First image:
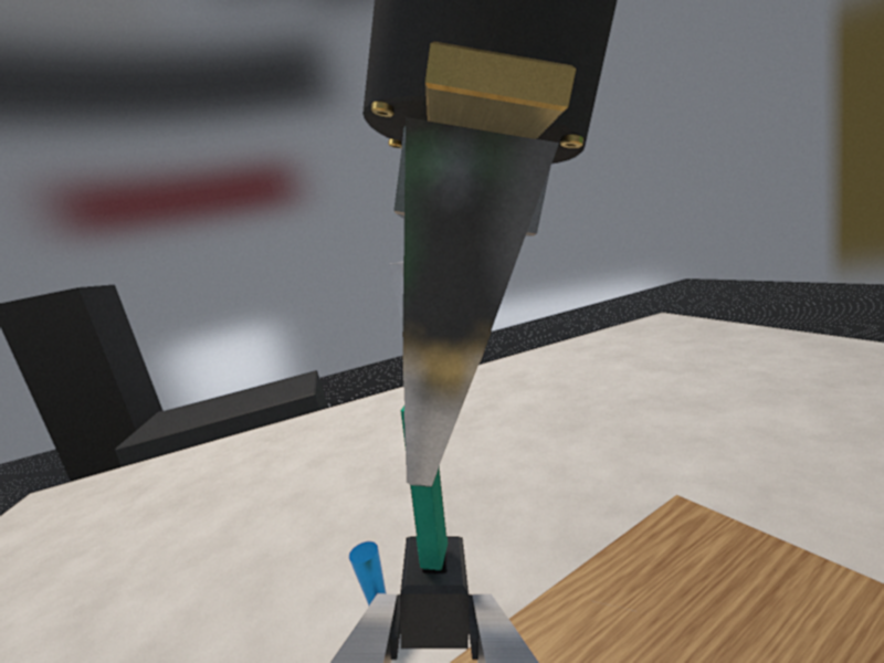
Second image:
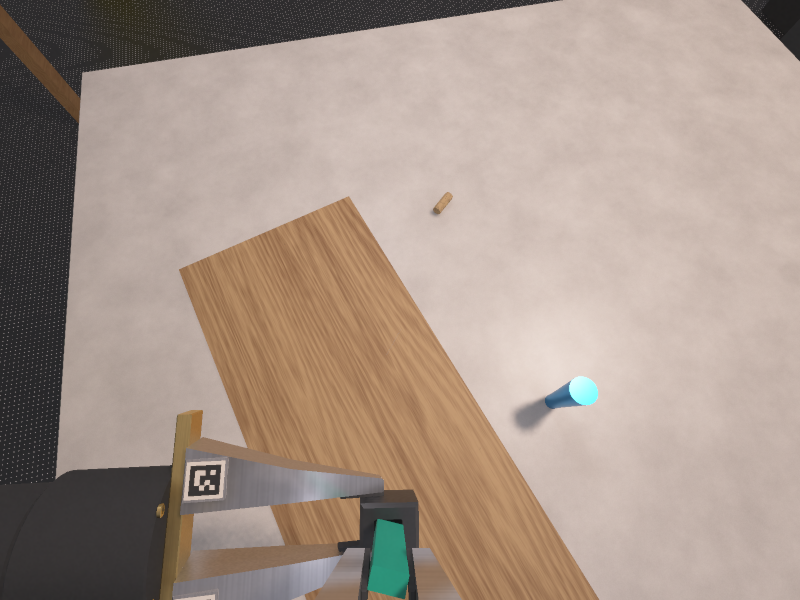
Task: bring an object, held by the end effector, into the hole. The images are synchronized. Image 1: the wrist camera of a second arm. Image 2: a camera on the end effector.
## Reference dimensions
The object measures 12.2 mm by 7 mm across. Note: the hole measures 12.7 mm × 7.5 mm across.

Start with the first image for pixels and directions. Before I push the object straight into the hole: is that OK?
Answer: No. Swing the object's back end 6° to the right and 4° away from the viewer, pivoting on its leading end. Twist it 13° anticlockwise, as seen from its back end. Then slide it straight in.
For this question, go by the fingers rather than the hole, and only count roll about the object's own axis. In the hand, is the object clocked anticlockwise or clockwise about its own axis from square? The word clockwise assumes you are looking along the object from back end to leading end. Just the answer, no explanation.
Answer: Clockwise
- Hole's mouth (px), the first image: x=434, y=559
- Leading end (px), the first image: x=434, y=554
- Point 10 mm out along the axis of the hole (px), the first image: x=434, y=532
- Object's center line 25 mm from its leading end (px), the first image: x=426, y=488
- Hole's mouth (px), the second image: x=388, y=528
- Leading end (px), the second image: x=388, y=530
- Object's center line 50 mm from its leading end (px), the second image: x=388, y=575
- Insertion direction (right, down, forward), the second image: [-0.08, 0.17, 0.98]
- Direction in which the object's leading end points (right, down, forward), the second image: [-0.01, 0.27, 0.96]
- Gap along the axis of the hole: 1.8 mm
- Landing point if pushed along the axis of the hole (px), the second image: x=388, y=528
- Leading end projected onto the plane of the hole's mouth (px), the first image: x=434, y=559
